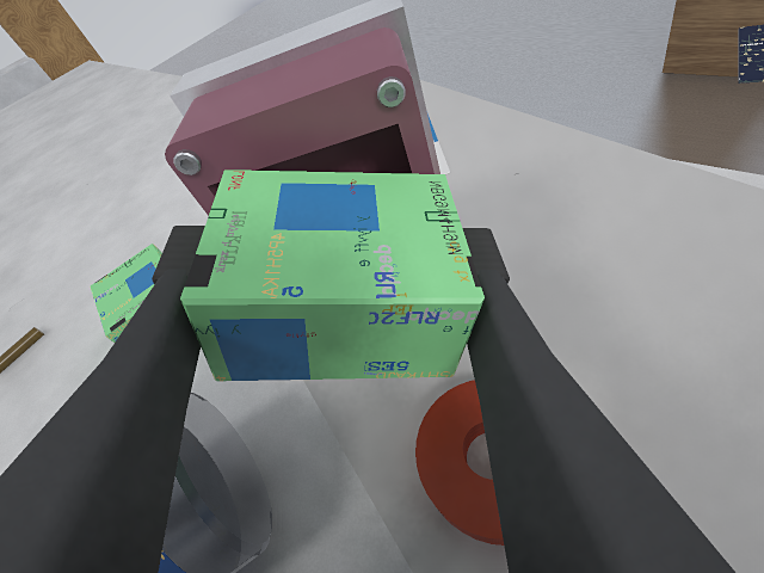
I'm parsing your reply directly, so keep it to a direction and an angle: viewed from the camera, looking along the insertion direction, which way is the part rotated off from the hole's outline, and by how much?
clockwise 21.0°
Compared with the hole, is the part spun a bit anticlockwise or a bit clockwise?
clockwise
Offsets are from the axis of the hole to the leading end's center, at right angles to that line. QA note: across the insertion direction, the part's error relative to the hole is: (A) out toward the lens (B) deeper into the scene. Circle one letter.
A
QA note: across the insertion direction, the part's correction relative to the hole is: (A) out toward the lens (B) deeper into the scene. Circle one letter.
B
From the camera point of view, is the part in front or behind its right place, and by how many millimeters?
In front, 1 mm
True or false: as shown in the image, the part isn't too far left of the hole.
True
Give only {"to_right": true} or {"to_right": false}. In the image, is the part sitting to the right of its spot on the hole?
{"to_right": true}
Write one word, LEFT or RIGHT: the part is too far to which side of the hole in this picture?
RIGHT
